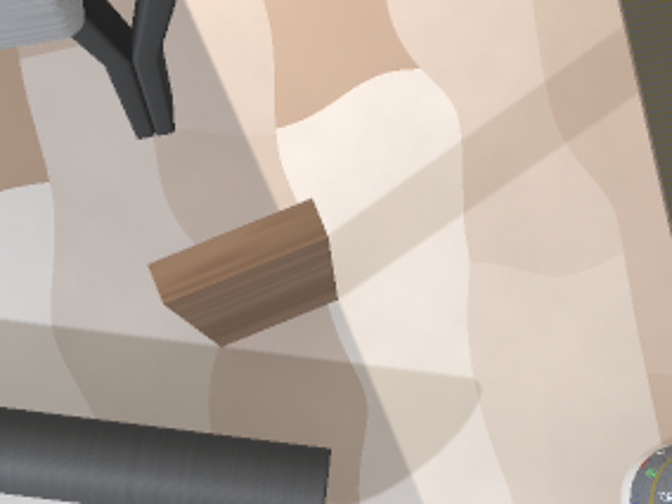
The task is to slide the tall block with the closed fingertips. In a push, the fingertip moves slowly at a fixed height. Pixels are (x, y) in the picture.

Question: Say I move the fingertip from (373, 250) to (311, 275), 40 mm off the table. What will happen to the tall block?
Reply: It slides along with almost no turn.
